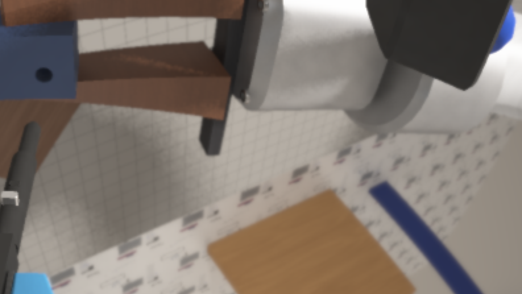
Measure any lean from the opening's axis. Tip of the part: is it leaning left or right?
Right.
